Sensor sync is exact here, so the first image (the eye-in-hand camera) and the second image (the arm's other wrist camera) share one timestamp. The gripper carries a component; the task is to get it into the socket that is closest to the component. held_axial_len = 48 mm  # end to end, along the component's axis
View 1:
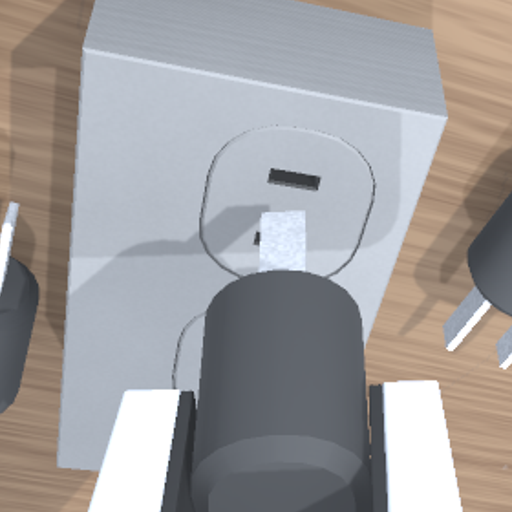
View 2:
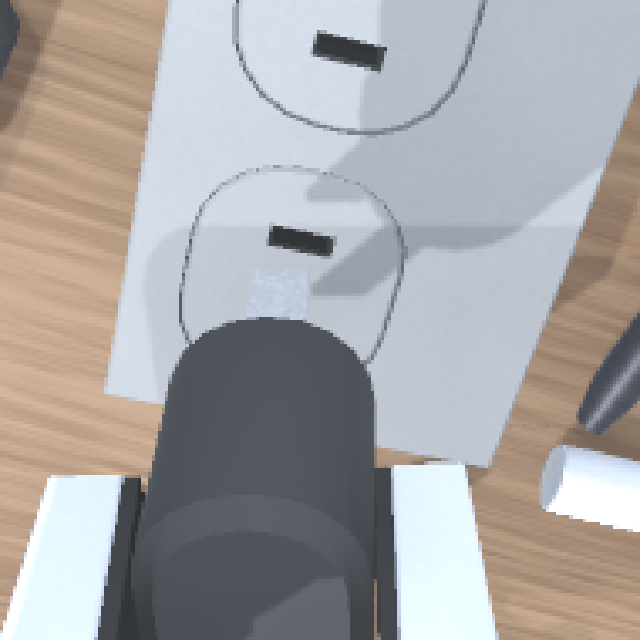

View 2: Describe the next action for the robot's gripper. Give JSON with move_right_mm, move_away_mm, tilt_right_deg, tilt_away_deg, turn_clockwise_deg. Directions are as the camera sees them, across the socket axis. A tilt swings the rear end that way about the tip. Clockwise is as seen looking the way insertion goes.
{"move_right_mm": 0.2, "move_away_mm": 0.2, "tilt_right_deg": 0, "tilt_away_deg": 0, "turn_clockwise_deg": 15}
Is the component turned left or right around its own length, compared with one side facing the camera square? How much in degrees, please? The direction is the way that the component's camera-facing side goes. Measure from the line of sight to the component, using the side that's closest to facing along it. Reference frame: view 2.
left, 8.4°
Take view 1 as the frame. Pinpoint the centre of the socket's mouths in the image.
(286, 211)
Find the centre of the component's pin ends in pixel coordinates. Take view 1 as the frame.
(287, 246)
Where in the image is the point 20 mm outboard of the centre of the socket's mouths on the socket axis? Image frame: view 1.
(285, 302)
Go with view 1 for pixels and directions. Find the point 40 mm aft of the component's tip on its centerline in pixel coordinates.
(284, 465)
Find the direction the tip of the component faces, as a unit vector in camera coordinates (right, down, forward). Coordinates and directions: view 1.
[-0.07, -0.71, 0.70]
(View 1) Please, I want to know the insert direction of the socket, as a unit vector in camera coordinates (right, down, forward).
[-0.07, -0.71, 0.70]
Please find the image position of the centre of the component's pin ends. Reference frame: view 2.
(285, 321)
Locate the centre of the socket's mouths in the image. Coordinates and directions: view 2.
(290, 285)
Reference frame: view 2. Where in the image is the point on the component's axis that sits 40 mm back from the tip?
(260, 565)
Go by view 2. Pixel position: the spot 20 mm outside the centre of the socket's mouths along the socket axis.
(280, 385)
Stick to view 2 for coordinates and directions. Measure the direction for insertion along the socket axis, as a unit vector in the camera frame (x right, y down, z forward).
[-0.02, -0.59, 0.81]
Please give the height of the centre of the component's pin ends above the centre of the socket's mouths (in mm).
7.9 mm
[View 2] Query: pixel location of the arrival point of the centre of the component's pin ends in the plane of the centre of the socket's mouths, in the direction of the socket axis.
(289, 284)
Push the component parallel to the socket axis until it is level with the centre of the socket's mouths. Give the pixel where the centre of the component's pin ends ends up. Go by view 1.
(287, 212)
